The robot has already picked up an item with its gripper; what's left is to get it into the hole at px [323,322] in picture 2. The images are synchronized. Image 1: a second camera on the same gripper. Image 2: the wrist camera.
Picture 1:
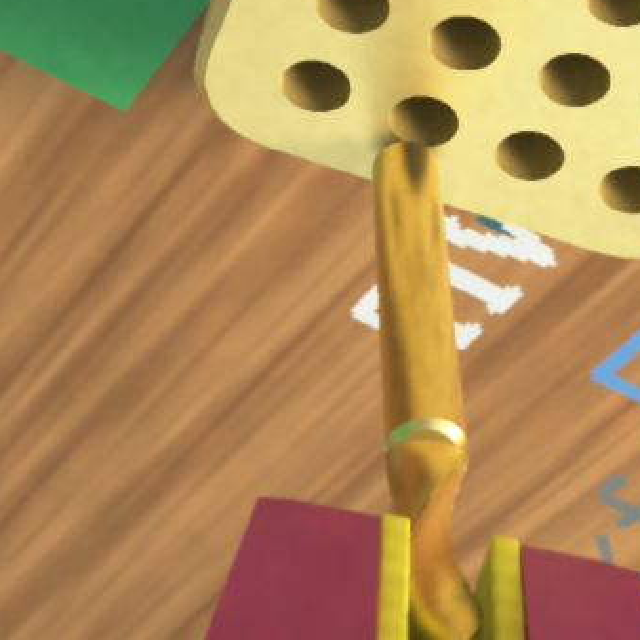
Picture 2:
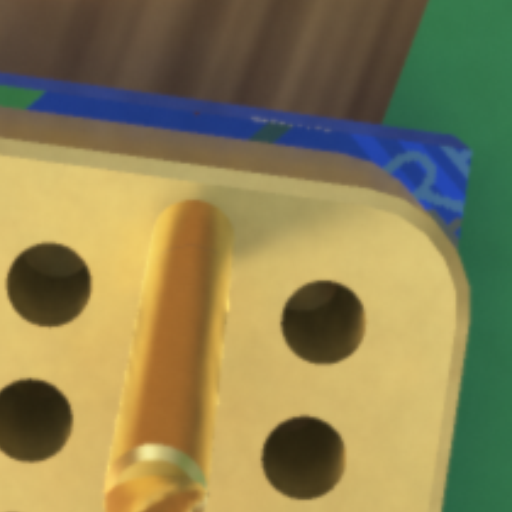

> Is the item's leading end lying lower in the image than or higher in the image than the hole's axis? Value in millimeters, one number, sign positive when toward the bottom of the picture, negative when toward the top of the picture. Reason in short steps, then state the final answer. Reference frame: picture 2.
Leading end at (193, 235), hole at (323, 322)
Gap along the axis ≈ 0.7 mm
Pushed straight in, it lands at (193, 233)
Its miss has a component of 89.0 px toward the top of the picture
Scale that way ≈ 15.41 px/mm
Offset = 89.0 / 15.41 = 5.8 mm
Answer: -5.8

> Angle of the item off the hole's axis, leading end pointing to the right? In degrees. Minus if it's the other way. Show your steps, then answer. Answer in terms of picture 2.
Leading end at (193, 235)
30 mm back along its center line: (161, 457)
If it were straight, that would be at (209, 323)
The difference has a component of 47.6 px to the left
At about 19.26 px/mm, that's 47.6 / 19.26 = 2.5 mm
Its rear end leans asin(2.5 / 30) = 5° that way, so its leading end points to the right
Answer: +5

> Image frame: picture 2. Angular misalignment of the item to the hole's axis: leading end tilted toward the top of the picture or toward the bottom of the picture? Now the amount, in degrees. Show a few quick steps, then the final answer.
Leading end at (193, 235)
30 mm back along its center line: (161, 457)
If it were straight, that would be at (209, 323)
The difference has a component of 137.5 px toward the bottom of the picture
At about 19.03 px/mm, that's 137.5 / 19.03 = 7.2 mm
Its rear end leans asin(7.2 / 30) = 14° that way, so its leading end points toward the top of the picture
Answer: 14° up

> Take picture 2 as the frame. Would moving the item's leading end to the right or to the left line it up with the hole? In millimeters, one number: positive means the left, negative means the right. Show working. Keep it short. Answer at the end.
Leading end at (193, 235), hole at (323, 322)
Gap along the axis ≈ 0.7 mm
Pushed straight in, it lands at (193, 233)
Its miss has a component of 130.3 px to the left
Scale that way ≈ 15.55 px/mm
Offset = 130.3 / 15.55 = 8.4 mm
Answer: -8.4
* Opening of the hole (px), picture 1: (315, 86)
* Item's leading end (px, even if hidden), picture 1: (405, 166)
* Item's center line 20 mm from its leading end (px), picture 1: (416, 319)
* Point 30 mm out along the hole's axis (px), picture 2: (369, 431)
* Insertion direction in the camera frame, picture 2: [0.00, -0.06, 1.00]
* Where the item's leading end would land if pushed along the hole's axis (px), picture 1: (406, 160)

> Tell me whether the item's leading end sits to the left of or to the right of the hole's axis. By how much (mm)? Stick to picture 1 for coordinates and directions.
7.9 mm right

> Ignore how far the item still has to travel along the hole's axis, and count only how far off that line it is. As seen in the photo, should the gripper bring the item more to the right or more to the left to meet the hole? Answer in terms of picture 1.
It should bring it more to the left.
